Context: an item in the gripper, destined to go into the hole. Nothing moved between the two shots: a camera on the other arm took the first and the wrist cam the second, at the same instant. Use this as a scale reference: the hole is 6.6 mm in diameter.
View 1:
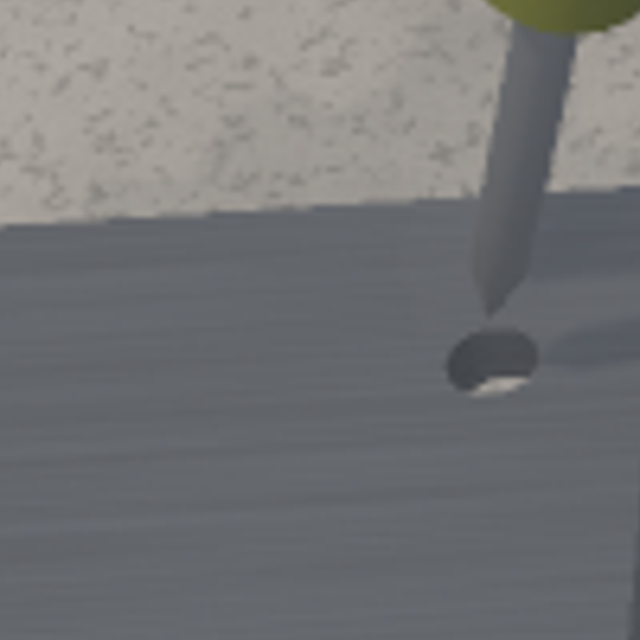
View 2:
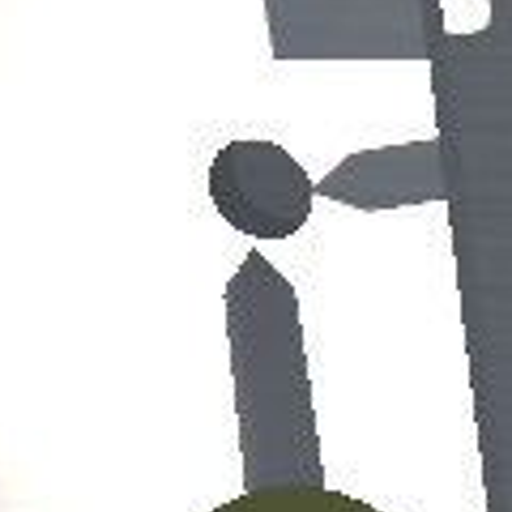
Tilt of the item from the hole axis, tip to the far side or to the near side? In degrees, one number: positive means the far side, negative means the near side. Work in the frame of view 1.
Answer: 15

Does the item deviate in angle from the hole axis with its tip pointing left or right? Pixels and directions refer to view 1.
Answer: left

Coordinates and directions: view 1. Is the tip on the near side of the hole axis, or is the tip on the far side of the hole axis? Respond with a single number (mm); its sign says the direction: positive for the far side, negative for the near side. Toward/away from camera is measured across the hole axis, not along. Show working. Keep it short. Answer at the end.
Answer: View 1: tip at [489, 312], hole at [492, 361]
View 2: tip at [254, 252], hole at [260, 189]
Let g be the gap along the axis, d the offset away from view 1's camera, and s the offset to the right in view 1
s ≈ 0.7 mm
In view 1 it looks 3.3 mm out along the axis: 0.72 g + 0.7 d = 3.3
In view 2 it looks 2.4 mm across the axis (down is positive): -0.92 d + 0.4 s = 2.4
Solving: g = 6.8 mm, d = -2.3 mm
Final answer: -2.3

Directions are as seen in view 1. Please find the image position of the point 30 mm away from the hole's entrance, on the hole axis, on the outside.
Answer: [405, 44]

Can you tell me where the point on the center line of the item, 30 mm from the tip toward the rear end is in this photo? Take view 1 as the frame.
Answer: [541, 50]

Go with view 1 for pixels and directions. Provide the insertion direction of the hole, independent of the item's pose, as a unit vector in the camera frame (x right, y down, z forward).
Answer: [0.05, 0.67, 0.74]

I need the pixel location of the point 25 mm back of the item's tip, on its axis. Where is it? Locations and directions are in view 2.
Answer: [280, 450]

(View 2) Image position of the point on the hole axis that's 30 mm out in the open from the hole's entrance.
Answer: [96, 335]

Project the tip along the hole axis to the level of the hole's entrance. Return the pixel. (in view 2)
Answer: [286, 222]

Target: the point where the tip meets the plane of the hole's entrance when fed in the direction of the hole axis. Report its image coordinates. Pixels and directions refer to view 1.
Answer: [507, 381]

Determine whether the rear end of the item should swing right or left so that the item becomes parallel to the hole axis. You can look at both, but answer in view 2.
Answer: left

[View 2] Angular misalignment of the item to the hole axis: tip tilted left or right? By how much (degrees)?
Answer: left, 17°
